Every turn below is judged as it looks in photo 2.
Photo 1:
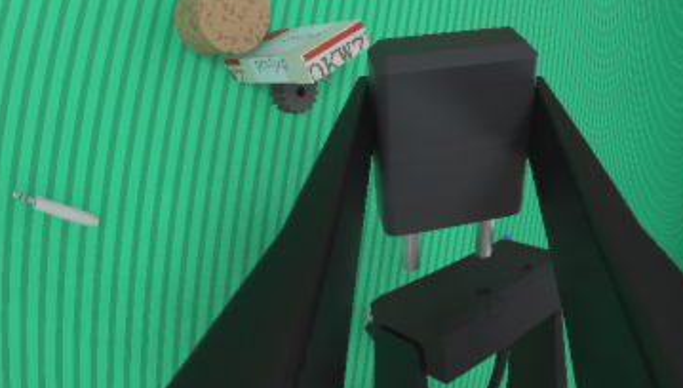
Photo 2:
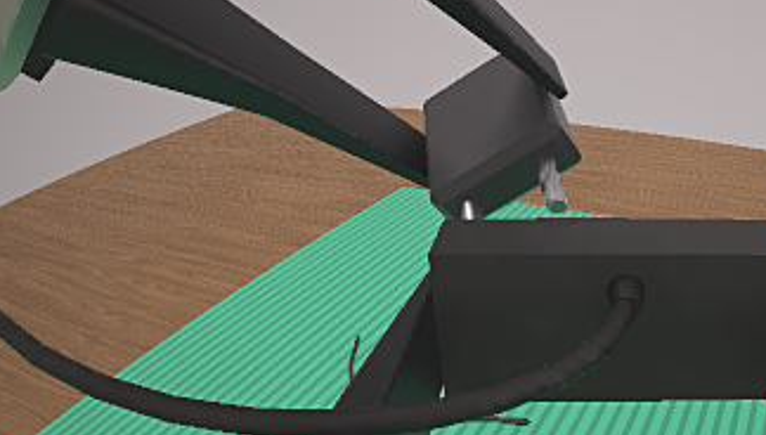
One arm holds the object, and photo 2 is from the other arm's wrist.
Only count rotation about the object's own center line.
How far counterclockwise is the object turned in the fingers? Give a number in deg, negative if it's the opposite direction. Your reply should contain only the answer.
-15

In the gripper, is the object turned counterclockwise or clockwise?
clockwise
